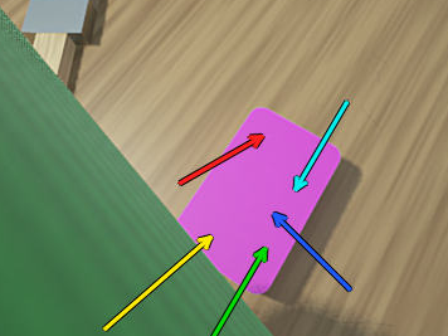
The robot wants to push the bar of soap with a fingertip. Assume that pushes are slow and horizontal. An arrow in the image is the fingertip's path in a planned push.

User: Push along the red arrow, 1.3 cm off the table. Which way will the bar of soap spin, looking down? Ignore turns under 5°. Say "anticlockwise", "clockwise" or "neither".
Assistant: clockwise
